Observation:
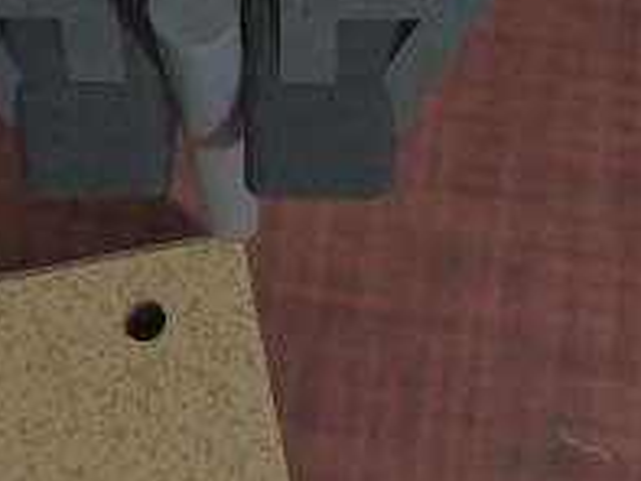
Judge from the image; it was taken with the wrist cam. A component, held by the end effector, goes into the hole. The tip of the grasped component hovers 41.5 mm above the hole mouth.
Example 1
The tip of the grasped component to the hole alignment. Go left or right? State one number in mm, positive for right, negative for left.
-11.5
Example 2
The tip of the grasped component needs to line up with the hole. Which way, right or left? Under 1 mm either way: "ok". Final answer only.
Left
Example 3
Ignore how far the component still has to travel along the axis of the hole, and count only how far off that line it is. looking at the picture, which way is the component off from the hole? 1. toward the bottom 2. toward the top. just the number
2
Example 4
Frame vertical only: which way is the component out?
Toward the top
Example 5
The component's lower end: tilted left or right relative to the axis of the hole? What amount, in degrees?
0°
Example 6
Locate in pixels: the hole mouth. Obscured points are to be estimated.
[144, 320]
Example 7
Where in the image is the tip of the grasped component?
[232, 218]
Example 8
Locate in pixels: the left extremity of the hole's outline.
[122, 320]
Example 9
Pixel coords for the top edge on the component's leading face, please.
[233, 192]
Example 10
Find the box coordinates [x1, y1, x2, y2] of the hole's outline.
[122, 298, 165, 341]
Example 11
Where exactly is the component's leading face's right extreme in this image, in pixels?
[259, 218]
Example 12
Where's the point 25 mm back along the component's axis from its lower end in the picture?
[219, 148]
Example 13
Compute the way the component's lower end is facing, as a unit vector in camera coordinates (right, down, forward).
[0.01, 0.25, 0.97]
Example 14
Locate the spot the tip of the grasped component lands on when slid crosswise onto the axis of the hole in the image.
[100, 253]
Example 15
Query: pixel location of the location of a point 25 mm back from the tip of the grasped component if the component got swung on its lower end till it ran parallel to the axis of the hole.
[220, 148]
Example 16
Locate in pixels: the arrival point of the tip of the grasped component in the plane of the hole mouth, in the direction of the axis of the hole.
[246, 292]
